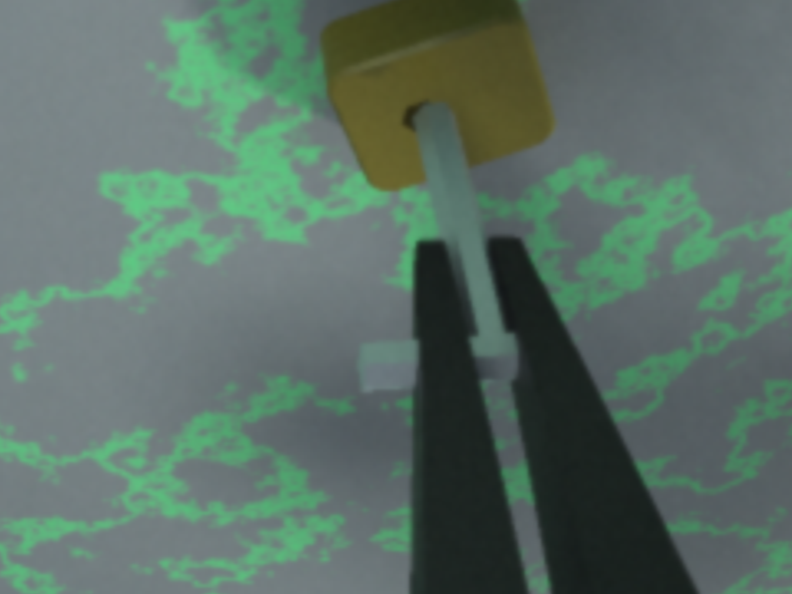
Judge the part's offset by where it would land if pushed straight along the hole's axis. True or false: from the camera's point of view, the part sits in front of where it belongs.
True

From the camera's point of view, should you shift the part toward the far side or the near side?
The far side

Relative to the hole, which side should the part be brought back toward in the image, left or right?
Left

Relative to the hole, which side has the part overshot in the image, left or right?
Right

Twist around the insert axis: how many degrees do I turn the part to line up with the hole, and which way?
21°, counterclockwise

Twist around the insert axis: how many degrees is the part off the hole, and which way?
21°, clockwise

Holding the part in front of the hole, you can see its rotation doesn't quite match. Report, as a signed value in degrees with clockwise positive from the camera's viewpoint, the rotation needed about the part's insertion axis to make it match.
-21 degrees
